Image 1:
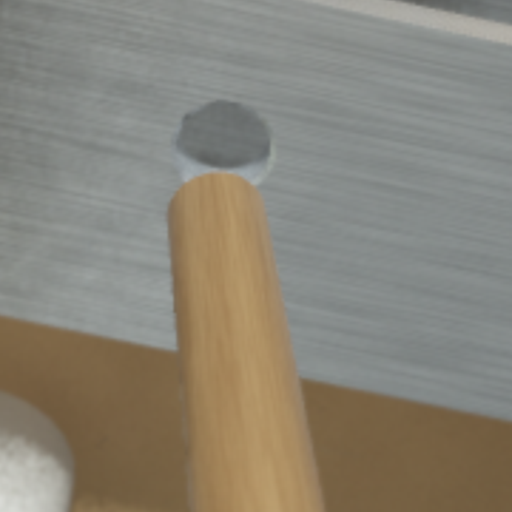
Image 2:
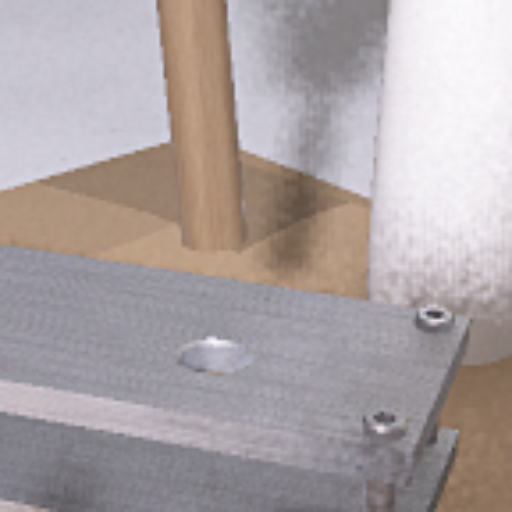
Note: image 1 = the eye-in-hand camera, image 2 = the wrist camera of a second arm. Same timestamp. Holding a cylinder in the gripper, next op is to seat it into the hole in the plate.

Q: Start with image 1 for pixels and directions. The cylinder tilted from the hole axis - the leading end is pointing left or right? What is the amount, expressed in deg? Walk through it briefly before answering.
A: Leading end at (216, 216)
30 mm back along its center line: (240, 391)
If it were straight, that would be at (202, 391)
The difference has a component of 37.4 px right
At about 11.59 px/mm, that's 37.4 / 11.59 = 3.2 mm
Its tail end leans asin(3.2 / 30) = 6° that way, so its leading end points left
=> left, 6°
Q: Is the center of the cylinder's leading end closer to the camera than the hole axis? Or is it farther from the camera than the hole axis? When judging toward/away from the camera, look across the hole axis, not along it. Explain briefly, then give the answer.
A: Image 1: leading end at (216, 216), hole at (223, 150)
Image 2: leading end at (214, 238), hole at (213, 356)
Let g be the gap along the axis, d the offset away from image 1's camera, and s the offset to the right in image 1
s ≈ -0.2 mm
In image 1 it looks 6.8 mm out along the axis: 0.46 g + 0.89 d = 6.8
In image 2 it looks 18.2 mm out along the axis: 0.89 g + 0.45 d + 0.06 s = 18.2
Solving: g = 22.5 mm, d = -4.0 mm
=> closer
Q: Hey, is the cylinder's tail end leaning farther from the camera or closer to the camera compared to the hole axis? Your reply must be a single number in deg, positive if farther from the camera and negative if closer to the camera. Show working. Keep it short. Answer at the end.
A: Leading end at (216, 216)
30 mm back along its center line: (240, 391)
If it were straight, that would be at (202, 391)
The difference has a component of 2.1 px closer to the camera
At about 9.14 px/mm, that's 2.1 / 9.14 = 0.2 mm
Its tail end leans asin(0.2 / 30) = 0° that way
=> 0
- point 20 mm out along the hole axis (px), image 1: (216, 237)
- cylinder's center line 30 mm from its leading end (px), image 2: (196, 53)
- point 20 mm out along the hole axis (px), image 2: (216, 242)
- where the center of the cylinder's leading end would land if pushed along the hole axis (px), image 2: (211, 367)
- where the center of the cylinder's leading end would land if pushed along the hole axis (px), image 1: (223, 119)
